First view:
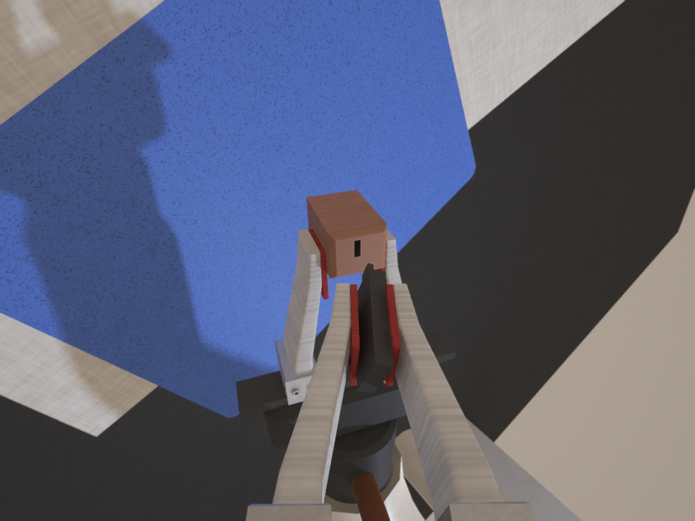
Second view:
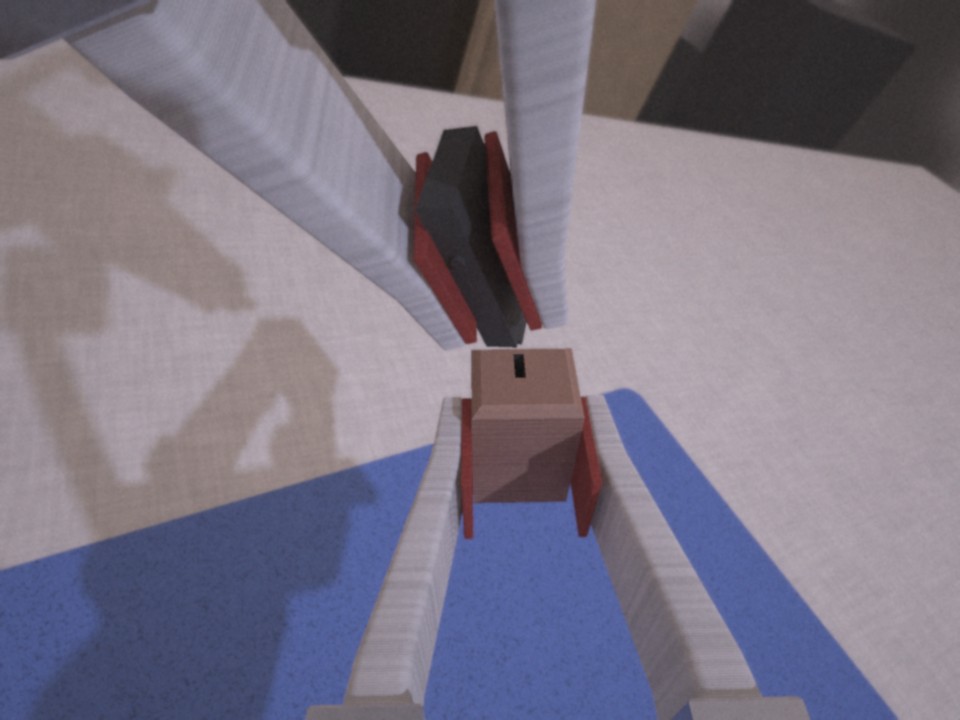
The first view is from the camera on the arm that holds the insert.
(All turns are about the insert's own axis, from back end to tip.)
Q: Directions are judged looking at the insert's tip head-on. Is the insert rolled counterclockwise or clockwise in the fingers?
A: Counterclockwise
